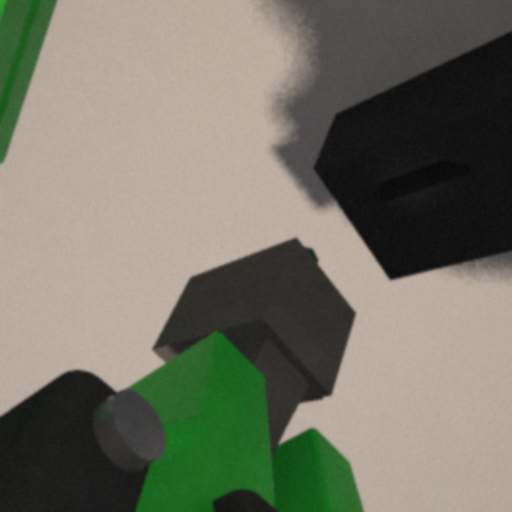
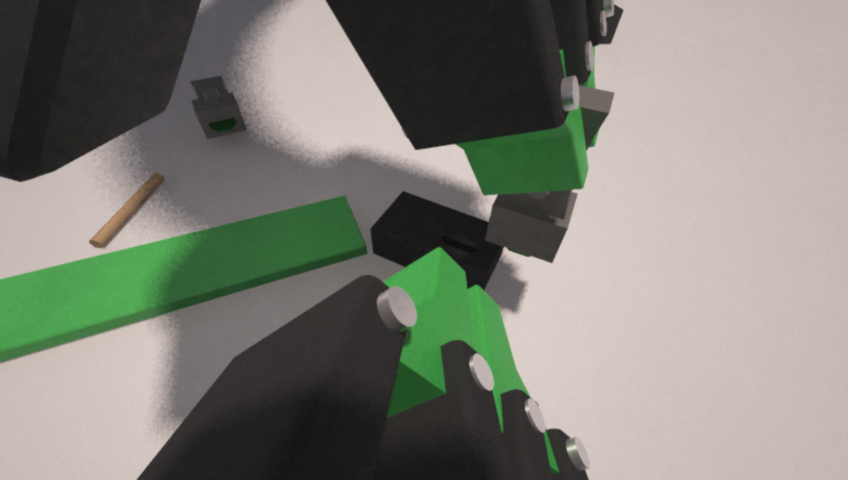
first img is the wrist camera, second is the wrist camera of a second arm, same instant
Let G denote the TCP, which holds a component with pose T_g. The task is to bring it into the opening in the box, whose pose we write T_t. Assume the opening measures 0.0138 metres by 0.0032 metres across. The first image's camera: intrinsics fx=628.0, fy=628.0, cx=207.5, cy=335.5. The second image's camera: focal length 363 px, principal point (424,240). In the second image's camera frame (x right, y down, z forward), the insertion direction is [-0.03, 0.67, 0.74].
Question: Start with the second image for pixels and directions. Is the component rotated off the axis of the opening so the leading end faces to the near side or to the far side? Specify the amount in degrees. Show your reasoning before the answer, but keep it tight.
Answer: If it were straight, the component would be seen about 43° from end-on
It's seen about 42° from end-on
Its back end leans 43 - 42 = 1° to the near side, so its leading end points to the far side
Answer: 1° to the far side
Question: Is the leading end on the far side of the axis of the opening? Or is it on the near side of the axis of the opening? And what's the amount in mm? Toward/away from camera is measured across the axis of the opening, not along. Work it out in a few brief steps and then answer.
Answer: The second image: leading end at (518,252), opening at (459,245)
The first image: leading end at (286,254), opening at (416,180)
Let g be the gap along the axis, d the offset away from the second image's camera, and s the offset to the right in the second image
s ≈ 19.0 mm
In the second image it looks 0.6 mm out along the axis: 0.67 g + 0.74 d - 0.09 s = 0.6
In the first image it looks -15.3 mm across the axis (right is positive): 0.74 d - 0.68 s = -15.3
Solving: g = 7.0 mm, d = -3.2 mm
Answer: 3.2 mm to the near side
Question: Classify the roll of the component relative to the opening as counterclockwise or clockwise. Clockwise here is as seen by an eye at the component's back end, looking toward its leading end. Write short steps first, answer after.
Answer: Across its leading end, its midline runs from (505,248) to (532,257)
Matched to the opening, that would run from (505,247) to (532,257)
So it's rolled about 2° counterclockwise
Answer: Counterclockwise
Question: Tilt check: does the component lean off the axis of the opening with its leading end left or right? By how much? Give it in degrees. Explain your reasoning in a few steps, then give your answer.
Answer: Leading end at (518,252)
20 mm back along its center line: (533,205)
If it were straight, that would be at (534,204)
The difference has a component of 0.9 px left
At about 3.82 px/mm, that's 0.9 / 3.82 = 0.2 mm
Its back end leans asin(0.2 / 20) = 1° that way, so its leading end points right
Answer: 1° right
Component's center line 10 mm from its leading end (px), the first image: (266,303)
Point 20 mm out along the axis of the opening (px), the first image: (388,288)
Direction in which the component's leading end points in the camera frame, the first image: [0.35, -0.74, 0.57]
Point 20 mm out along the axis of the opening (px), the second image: (465,201)
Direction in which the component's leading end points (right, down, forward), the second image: [-0.01, 0.66, 0.75]
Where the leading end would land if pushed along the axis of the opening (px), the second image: (514,266)
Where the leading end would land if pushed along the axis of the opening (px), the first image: (299,223)
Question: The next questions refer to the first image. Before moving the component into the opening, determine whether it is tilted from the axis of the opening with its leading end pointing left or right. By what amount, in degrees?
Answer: 0°
